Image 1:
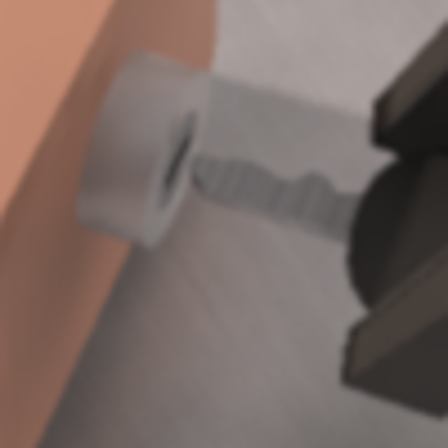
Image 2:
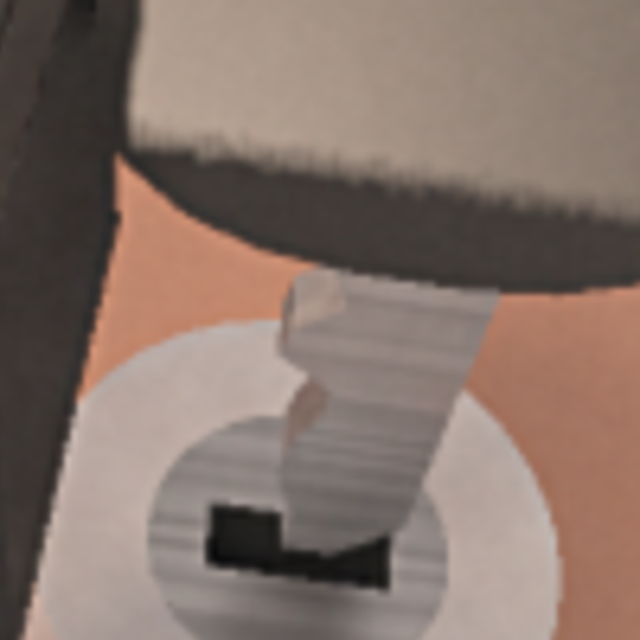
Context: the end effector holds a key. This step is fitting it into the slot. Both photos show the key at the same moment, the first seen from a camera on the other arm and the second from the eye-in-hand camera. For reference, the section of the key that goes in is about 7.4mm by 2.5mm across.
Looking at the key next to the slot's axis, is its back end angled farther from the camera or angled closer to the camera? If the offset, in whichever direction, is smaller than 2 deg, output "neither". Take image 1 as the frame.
neither
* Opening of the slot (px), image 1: [177, 159]
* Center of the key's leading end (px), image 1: [192, 164]
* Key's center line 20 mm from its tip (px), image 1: [343, 212]
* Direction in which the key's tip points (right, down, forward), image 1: [-0.94, -0.29, 0.16]
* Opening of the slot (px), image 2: [299, 547]
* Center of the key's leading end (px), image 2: [307, 524]
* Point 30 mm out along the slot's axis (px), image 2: [449, 139]
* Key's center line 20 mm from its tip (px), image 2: [399, 266]
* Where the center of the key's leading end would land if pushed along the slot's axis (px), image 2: [299, 547]
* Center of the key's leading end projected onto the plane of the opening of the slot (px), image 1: [177, 159]
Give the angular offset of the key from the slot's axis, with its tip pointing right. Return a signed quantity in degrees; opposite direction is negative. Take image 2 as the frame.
0
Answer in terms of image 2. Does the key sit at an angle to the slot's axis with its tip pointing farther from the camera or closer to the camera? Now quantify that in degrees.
0 deg
